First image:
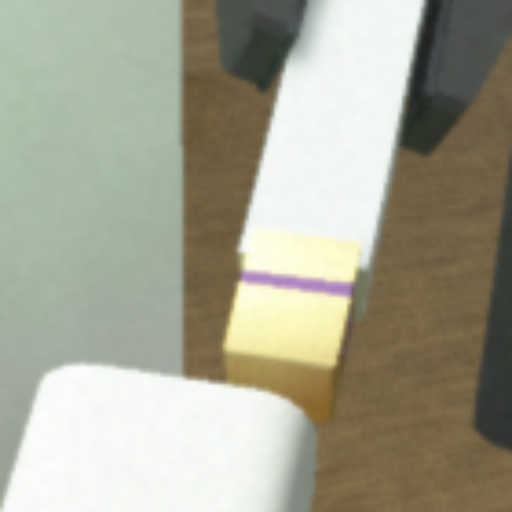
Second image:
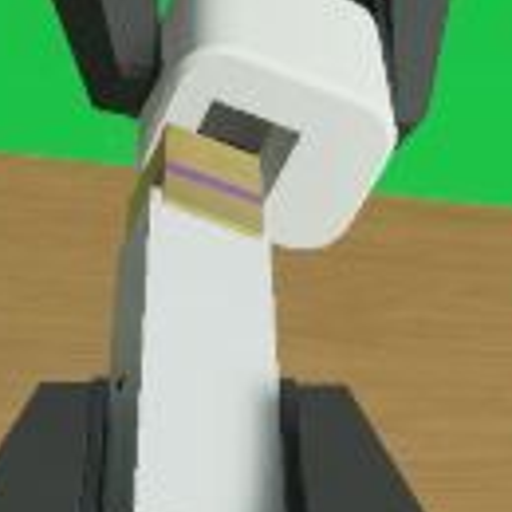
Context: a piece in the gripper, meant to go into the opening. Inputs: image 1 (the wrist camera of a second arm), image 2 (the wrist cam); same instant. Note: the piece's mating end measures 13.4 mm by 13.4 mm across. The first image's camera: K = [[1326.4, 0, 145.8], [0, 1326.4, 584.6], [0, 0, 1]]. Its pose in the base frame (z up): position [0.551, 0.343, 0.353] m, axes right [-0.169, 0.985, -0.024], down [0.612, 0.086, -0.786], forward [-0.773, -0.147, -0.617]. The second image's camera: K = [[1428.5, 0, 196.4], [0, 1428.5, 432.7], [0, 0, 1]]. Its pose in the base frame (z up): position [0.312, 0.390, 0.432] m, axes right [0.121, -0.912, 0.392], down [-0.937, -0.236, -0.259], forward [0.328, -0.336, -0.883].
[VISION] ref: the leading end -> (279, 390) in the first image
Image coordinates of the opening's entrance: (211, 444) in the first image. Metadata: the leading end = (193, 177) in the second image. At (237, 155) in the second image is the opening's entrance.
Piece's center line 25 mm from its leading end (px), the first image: (316, 227)
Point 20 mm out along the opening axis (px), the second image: (239, 237)
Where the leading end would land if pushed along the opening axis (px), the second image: (194, 141)

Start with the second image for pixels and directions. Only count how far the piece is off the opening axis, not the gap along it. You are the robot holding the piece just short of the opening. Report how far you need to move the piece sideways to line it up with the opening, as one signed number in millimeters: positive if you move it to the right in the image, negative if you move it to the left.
+6.1 mm

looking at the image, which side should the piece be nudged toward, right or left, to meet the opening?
right
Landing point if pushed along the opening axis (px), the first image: (264, 454)
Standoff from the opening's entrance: 9.1 mm
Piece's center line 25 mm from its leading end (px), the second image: (192, 287)

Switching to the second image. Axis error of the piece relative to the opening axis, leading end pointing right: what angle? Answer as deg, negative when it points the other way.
0
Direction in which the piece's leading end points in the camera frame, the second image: [0.00, -0.67, 0.74]

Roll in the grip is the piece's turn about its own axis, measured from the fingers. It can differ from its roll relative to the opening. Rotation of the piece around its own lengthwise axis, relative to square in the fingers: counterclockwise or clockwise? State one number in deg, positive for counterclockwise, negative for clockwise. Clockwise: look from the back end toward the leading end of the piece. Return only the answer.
-23

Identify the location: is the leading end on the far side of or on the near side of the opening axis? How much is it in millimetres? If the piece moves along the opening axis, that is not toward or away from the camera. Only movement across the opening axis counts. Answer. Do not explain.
2.3 mm to the near side

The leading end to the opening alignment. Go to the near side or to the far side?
Far side
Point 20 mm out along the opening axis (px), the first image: (245, 308)

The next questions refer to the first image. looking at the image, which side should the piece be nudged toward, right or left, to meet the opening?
left

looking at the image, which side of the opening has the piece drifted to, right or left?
right
